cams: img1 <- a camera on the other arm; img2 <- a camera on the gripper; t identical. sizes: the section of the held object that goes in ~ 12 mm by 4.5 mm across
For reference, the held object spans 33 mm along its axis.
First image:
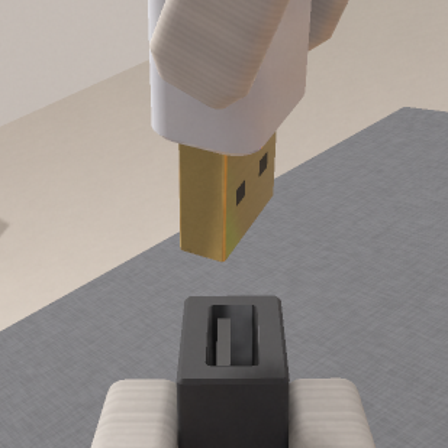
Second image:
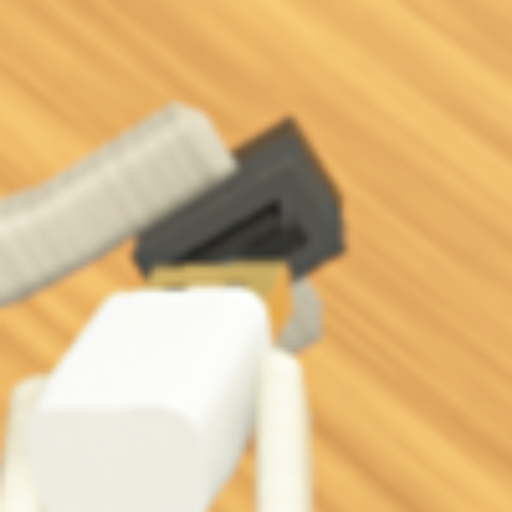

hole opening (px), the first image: (232, 333)
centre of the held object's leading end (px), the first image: (228, 222)
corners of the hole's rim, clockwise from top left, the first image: (208, 305), (257, 304), (260, 365), (205, 366)
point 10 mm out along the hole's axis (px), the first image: (232, 241)
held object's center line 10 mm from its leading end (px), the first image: (230, 132)
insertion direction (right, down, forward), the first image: [0.00, 0.95, 0.32]
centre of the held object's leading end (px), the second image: (223, 288)
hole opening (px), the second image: (238, 253)
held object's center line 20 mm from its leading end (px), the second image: (162, 388)
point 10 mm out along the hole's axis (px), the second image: (234, 280)
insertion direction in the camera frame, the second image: [0.11, -0.19, 0.98]
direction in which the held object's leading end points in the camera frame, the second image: [0.31, -0.33, 0.89]
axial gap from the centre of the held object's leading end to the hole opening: 12 mm
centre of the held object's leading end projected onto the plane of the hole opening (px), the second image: (228, 254)
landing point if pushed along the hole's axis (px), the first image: (229, 337)
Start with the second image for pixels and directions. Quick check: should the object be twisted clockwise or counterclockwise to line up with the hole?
counterclockwise
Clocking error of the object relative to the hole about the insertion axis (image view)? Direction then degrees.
CW 24 deg
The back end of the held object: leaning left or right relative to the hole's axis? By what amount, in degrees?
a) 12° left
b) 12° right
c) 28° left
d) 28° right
a
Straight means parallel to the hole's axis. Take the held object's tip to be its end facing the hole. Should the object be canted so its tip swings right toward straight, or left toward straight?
Left
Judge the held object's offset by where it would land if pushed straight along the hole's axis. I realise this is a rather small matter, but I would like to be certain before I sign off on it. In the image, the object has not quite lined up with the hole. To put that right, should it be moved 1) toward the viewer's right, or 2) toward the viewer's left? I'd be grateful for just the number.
1
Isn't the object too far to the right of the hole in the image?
No
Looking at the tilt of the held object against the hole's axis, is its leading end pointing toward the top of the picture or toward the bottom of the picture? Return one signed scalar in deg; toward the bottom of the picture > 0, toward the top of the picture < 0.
-9
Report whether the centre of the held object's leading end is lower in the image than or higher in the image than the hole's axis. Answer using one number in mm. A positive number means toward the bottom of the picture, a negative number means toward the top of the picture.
0
